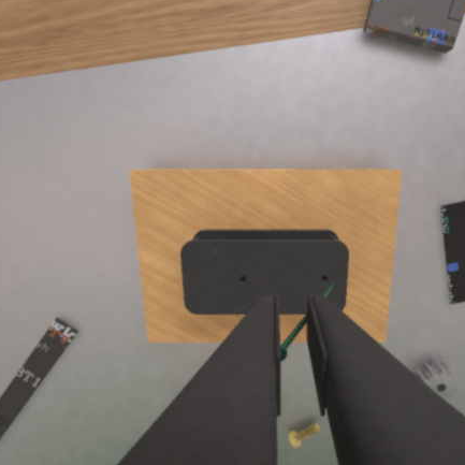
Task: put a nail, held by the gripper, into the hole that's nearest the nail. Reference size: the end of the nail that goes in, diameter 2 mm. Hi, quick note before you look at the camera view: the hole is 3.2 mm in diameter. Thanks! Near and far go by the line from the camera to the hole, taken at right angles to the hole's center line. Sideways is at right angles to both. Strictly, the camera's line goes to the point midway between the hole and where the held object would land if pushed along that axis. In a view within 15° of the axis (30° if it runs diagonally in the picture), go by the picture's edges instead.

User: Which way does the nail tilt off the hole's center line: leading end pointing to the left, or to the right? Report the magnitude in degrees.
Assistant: right, 18°

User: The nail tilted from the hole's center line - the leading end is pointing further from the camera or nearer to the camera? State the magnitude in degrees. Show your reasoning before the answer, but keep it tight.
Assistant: Leading end at (334, 282)
50 mm back along its center line: (304, 320)
If it were straight, that would be at (360, 335)
The difference has a component of 29.4 px nearer to the camera
At about 2.61 px/mm, that's 29.4 / 2.61 = 11.3 mm
Its tail end leans asin(11.3 / 50) = 13° that way, so its leading end points further from the camera
So: further, 13°

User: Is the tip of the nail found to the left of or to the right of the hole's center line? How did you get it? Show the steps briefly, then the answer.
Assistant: Leading end at (334, 282), hole at (324, 279)
Gap along the axis ≈ 10.0 mm
Pushed straight in, it lands at (330, 275)
Its miss has a component of 7.0 px to the right
Scale that way ≈ 1.92 px/mm
Offset = 7.0 / 1.92 = 3.6 mm
So: right
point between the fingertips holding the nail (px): (292, 316)
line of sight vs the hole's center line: 22°
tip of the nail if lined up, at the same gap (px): (327, 286)
